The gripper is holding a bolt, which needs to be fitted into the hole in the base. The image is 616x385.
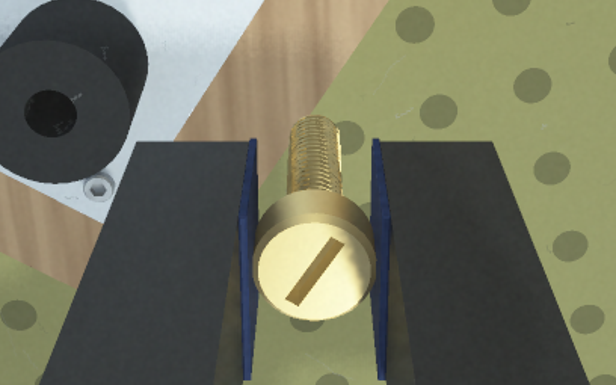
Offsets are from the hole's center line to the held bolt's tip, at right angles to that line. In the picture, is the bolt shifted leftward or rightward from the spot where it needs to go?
It's shifted rightward.
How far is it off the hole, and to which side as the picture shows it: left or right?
31.1 mm to the right
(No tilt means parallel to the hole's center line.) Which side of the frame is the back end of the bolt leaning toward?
Left
